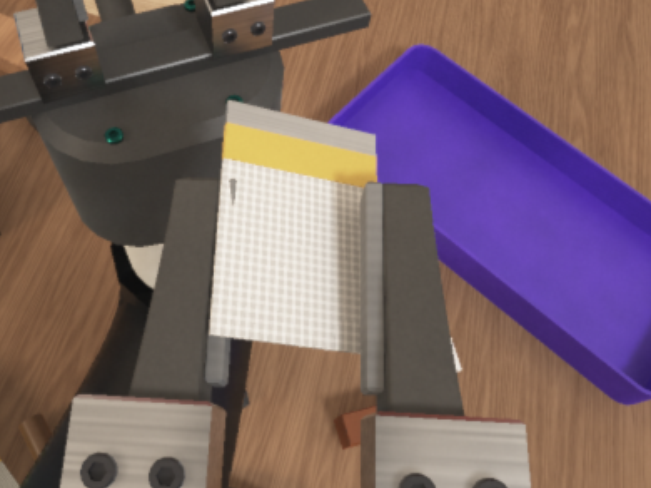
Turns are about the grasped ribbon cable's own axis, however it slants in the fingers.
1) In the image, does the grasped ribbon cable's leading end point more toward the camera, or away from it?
away

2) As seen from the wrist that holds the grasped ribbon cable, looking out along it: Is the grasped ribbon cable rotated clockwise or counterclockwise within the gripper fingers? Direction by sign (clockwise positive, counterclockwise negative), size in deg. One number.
22
